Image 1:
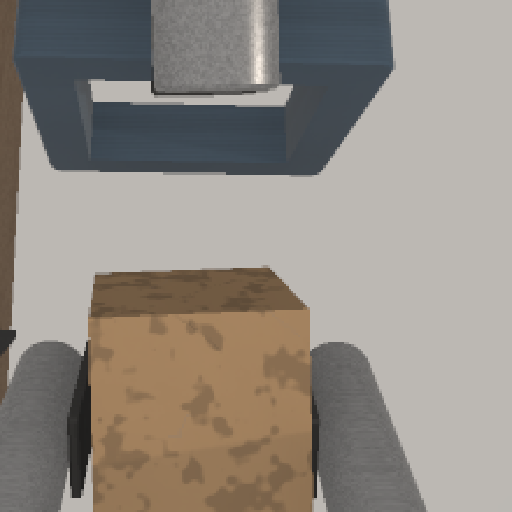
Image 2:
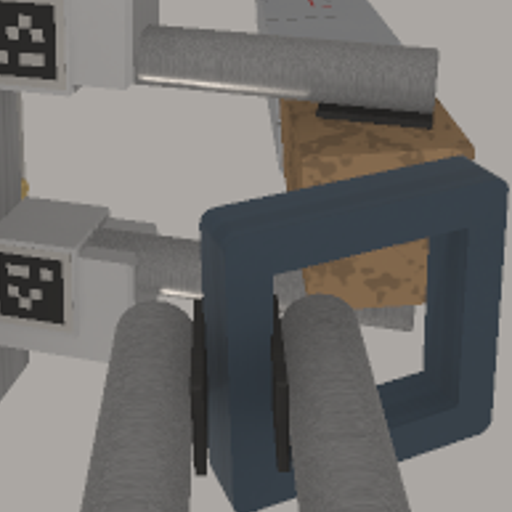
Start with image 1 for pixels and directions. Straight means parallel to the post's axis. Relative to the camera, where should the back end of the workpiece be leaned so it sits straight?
Toward the camera

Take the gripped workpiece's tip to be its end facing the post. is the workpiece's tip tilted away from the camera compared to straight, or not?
no

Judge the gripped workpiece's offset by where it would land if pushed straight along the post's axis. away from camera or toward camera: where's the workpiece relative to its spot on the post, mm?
toward camera, 9.6 mm

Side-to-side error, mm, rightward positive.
1.0 mm
